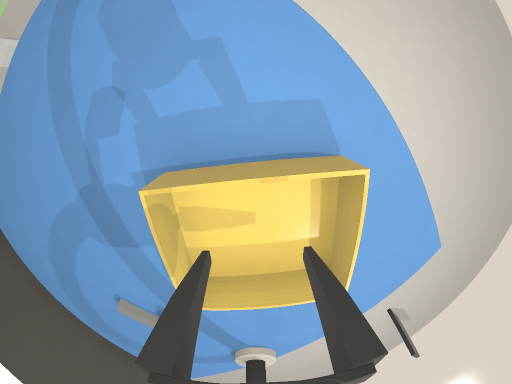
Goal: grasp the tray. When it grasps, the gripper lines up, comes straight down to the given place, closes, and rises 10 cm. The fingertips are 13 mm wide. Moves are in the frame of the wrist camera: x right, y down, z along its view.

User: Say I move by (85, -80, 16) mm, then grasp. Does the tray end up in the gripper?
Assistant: No.
